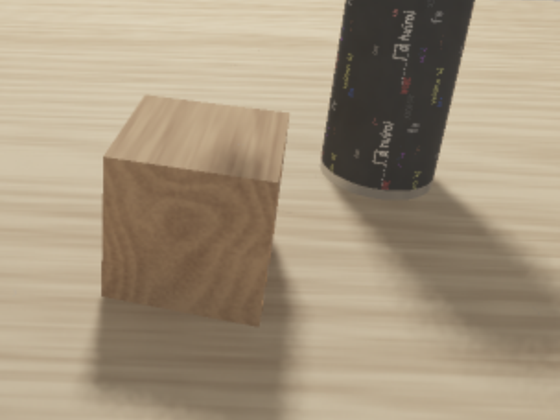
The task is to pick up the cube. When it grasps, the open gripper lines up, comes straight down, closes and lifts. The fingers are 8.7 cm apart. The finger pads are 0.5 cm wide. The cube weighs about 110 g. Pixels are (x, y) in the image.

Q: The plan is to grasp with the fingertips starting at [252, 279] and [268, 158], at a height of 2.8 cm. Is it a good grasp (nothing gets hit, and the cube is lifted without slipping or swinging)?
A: Yes
